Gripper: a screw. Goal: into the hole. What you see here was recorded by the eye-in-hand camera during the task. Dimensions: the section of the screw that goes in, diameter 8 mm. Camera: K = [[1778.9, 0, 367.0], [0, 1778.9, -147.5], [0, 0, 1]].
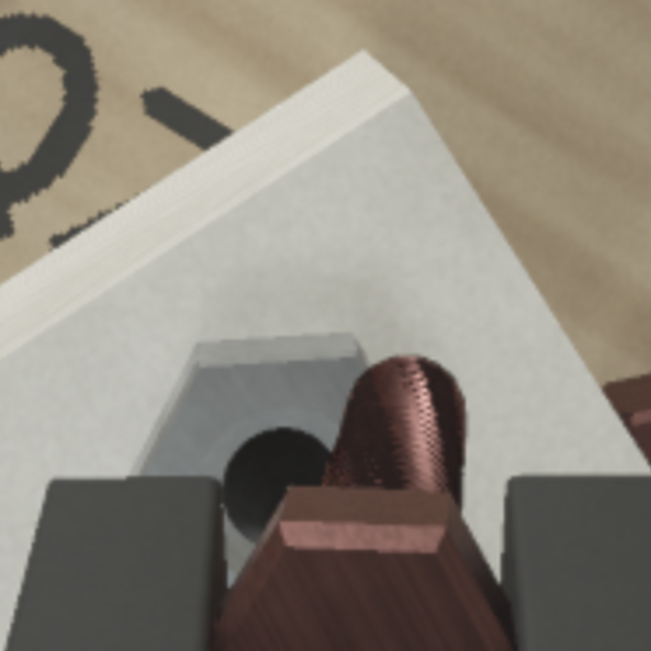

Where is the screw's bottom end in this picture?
[407, 413]
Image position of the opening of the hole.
[283, 496]
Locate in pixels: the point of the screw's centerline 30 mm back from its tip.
[374, 592]
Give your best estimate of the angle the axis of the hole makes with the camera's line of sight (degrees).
17.8 degrees
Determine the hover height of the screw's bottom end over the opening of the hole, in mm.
9.3 mm
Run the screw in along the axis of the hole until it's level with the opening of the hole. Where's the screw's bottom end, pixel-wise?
[392, 377]
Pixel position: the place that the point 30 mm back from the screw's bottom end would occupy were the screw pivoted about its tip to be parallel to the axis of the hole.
[475, 587]
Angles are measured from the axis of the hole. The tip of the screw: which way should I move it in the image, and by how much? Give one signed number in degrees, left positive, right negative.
9.0°
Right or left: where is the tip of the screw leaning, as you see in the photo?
right
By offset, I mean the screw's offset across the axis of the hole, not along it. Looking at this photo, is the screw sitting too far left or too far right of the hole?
It's sitting too far right.
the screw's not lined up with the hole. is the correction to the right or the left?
to the left
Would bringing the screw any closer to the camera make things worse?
Yes
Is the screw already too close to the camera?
Yes
